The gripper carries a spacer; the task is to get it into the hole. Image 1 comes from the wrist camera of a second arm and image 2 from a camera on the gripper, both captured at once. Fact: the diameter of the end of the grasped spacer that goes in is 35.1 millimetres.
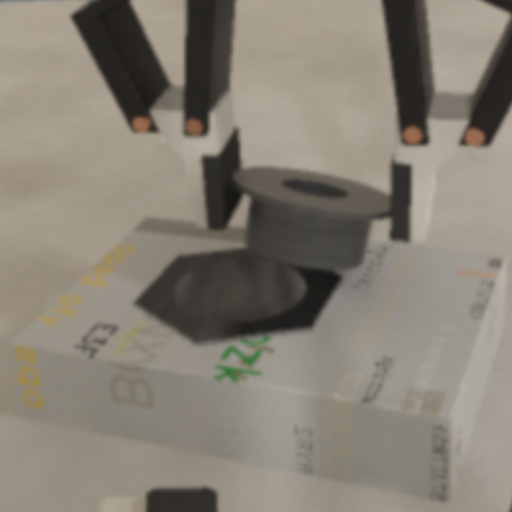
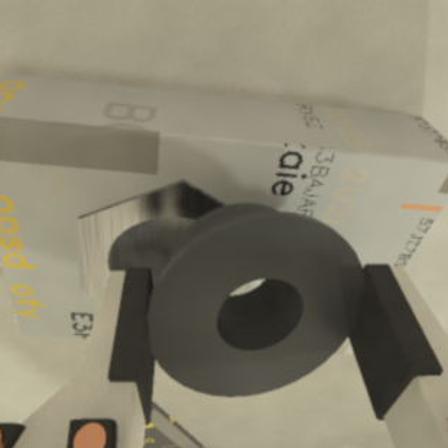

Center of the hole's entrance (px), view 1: (239, 288)
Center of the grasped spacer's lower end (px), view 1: (303, 249)
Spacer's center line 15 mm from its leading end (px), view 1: (313, 198)
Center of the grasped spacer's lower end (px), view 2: (237, 264)
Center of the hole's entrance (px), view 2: (173, 266)
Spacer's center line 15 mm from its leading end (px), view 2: (256, 306)
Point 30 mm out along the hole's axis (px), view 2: (167, 370)
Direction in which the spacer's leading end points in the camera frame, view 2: [-0.18, -0.37, 0.91]
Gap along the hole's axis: 0.0087 m
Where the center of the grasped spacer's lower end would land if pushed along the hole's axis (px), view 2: (234, 240)
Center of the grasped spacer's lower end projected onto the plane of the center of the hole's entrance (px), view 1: (304, 276)
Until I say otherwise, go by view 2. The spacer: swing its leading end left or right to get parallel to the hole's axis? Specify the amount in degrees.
Right, 10°
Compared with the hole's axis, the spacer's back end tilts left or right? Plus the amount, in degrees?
Right, 10°
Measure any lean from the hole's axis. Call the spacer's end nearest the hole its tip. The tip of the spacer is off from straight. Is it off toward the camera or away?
away
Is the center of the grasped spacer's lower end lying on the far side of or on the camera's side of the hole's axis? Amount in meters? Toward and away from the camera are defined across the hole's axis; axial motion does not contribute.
Camera's side, 0.0101 m
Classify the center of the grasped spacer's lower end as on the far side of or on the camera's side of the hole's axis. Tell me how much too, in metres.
Camera's side, 0.0101 m
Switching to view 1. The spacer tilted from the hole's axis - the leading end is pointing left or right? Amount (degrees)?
Left, 13°
